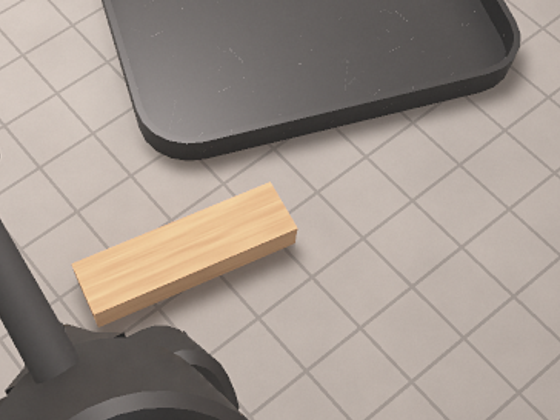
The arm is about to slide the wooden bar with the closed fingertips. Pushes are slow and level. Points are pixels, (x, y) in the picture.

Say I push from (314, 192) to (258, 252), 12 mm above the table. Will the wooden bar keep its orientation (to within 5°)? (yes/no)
no
